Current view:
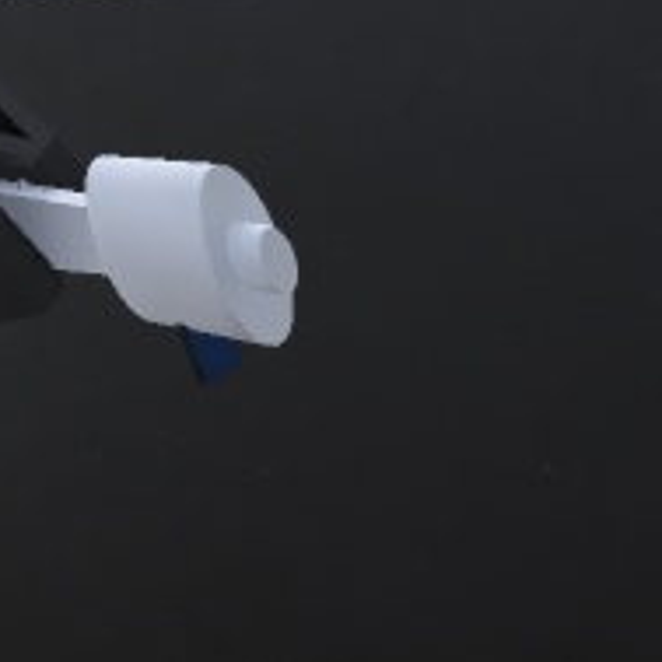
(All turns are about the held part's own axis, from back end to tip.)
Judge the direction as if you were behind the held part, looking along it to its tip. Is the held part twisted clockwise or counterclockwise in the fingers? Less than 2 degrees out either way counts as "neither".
Counterclockwise

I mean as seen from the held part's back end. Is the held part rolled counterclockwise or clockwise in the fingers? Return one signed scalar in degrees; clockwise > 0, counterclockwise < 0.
-23

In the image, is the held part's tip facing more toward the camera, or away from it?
Toward
